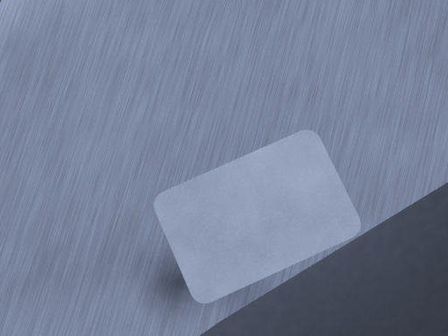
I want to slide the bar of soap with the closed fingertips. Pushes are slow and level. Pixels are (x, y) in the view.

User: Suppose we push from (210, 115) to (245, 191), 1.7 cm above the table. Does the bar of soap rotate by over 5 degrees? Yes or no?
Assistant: No
